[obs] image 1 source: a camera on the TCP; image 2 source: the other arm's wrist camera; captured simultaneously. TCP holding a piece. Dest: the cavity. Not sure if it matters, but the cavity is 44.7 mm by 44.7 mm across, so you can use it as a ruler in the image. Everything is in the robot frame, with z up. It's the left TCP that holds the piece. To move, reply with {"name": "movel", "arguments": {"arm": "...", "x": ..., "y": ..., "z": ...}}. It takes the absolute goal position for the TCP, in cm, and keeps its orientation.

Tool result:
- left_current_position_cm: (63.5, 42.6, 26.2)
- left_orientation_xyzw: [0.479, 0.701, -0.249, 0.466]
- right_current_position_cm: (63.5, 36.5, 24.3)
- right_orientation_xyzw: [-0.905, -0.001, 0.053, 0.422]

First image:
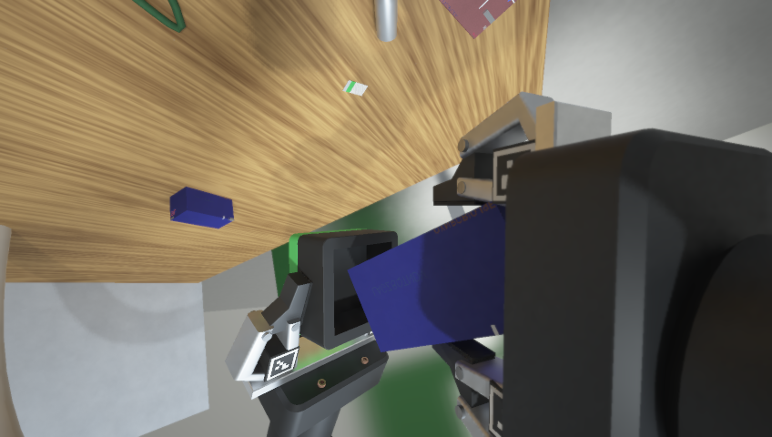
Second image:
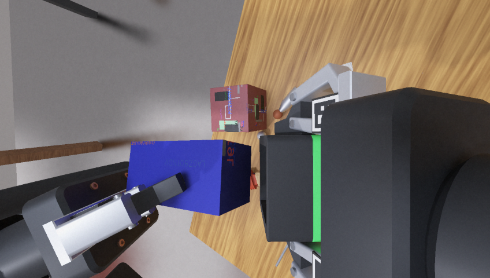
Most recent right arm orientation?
[-0.905, -0.001, 0.053, 0.422]

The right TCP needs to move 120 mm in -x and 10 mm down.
{"name": "movel", "arguments": {"arm": "right", "x": 51.5, "y": 36.5, "z": 23.3}}
